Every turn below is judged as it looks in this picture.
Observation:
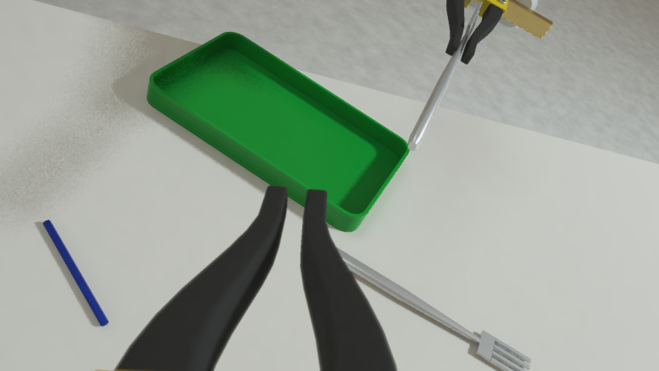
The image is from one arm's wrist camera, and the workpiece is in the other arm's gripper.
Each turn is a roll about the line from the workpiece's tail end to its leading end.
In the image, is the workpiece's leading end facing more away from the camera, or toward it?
toward
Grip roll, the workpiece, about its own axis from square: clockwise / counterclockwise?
counterclockwise
